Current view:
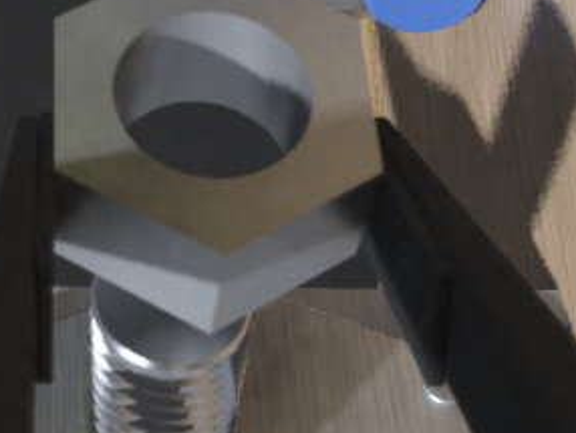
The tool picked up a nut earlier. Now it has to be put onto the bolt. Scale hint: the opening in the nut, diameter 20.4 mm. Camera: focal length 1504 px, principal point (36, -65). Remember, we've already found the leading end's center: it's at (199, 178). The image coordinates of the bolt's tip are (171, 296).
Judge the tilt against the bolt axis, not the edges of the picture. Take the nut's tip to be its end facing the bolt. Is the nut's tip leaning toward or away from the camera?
It's leaning away from the camera.

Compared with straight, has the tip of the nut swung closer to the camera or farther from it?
farther

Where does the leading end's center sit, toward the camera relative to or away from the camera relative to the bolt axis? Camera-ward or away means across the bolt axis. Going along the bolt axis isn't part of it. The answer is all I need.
Away

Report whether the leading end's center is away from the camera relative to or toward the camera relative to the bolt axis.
Away

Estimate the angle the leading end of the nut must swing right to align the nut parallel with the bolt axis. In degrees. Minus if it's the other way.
+1
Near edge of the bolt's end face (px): (163, 364)
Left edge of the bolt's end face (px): (95, 285)
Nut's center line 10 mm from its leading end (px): (206, 129)
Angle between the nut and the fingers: 53°
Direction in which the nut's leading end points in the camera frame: [0.01, 0.64, 0.77]
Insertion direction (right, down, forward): [0.01, 0.72, 0.70]
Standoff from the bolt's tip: 19.8 mm
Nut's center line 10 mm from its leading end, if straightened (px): (206, 121)
